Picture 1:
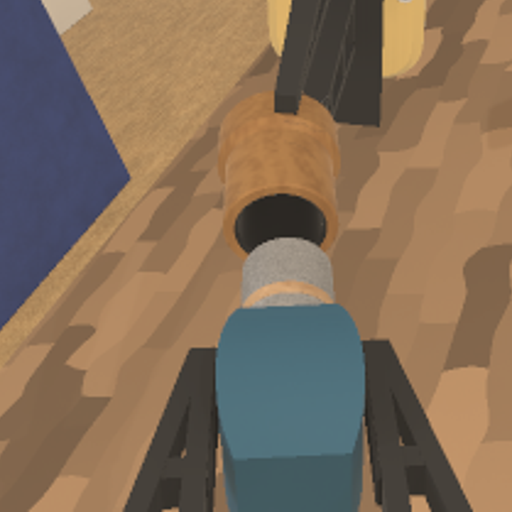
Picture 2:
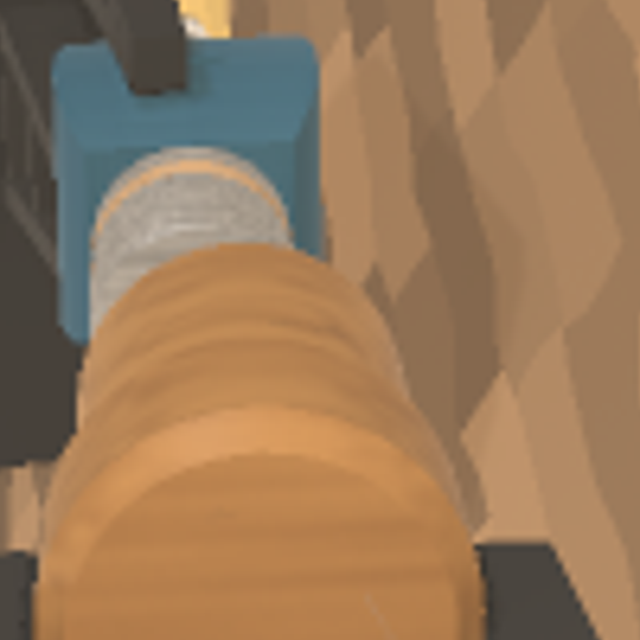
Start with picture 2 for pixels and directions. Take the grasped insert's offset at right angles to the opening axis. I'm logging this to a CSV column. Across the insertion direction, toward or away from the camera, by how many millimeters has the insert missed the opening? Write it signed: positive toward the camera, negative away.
-0.7
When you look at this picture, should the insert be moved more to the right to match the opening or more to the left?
right
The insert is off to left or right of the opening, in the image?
Left
